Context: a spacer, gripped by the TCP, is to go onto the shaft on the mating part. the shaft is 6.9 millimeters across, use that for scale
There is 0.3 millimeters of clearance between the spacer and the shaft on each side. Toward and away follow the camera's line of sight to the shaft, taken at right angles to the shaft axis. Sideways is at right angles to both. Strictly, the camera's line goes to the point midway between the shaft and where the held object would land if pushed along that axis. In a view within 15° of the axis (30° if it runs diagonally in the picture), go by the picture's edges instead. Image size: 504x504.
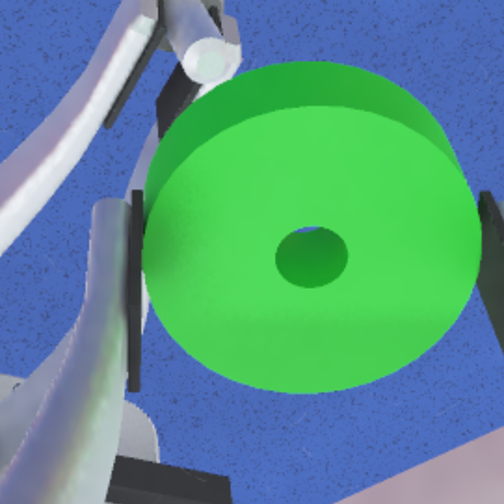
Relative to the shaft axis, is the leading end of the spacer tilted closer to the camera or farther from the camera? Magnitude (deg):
5.7° farther
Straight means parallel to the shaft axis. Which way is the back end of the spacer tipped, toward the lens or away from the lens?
Toward the lens
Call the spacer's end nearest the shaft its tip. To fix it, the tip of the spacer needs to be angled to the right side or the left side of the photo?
It needs to be angled to the left side.
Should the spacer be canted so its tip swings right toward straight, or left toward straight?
Left
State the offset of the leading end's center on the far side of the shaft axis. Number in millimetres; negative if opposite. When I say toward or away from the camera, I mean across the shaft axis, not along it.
1
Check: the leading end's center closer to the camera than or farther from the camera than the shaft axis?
farther
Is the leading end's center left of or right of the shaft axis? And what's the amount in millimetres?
1 mm right
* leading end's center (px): [301, 203]
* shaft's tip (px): [210, 65]
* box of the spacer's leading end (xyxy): [143, 60, 458, 332]
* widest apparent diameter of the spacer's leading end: 317 px
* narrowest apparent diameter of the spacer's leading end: 270 px
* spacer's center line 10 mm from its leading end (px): [310, 253]
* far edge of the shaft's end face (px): [217, 76]
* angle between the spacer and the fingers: 0.0°
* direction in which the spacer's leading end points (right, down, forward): [0.00, -0.42, 0.91]
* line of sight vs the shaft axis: 28.6°
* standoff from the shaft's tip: 37 mm
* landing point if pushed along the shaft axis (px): [220, 64]
